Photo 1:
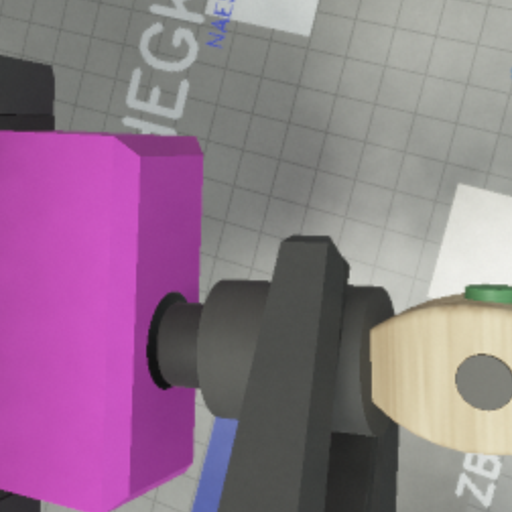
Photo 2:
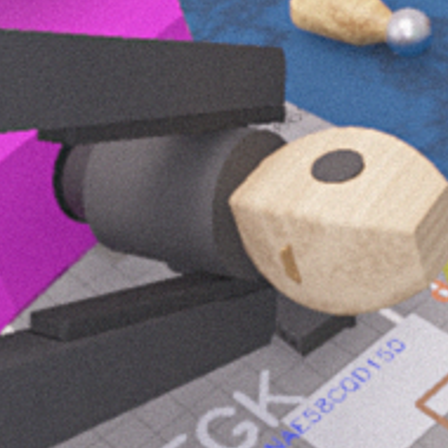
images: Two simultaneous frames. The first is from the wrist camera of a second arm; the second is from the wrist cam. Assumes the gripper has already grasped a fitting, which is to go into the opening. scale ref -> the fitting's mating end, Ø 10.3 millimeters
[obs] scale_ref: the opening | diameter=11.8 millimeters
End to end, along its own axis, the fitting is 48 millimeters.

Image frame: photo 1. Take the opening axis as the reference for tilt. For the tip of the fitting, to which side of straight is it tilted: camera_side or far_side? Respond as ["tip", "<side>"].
["tip", "camera_side"]

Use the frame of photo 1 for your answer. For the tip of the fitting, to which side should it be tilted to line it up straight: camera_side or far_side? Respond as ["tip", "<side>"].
["tip", "far_side"]

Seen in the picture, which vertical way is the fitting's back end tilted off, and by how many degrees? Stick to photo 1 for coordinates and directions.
Up, 4°
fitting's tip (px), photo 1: x=173, y=343
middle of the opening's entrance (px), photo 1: x=170, y=340
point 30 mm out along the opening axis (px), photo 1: x=415, y=379
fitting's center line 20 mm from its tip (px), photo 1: x=333, y=356
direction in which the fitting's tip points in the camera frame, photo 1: [-0.84, 0.03, 0.54]
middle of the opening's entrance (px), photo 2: x=90, y=173
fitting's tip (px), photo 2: x=91, y=175
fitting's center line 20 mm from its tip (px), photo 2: x=220, y=198
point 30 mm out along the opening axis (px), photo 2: x=278, y=205
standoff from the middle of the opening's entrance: 0.001 m
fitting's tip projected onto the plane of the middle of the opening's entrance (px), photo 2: x=88, y=175
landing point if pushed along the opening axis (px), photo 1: x=170, y=343
